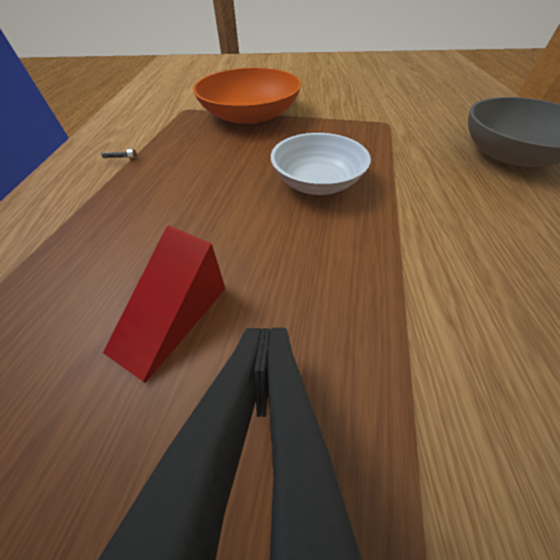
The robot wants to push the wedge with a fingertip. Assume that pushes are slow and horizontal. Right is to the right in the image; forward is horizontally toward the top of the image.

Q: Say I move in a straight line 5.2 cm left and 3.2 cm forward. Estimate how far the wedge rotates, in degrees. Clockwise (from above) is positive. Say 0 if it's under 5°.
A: 0
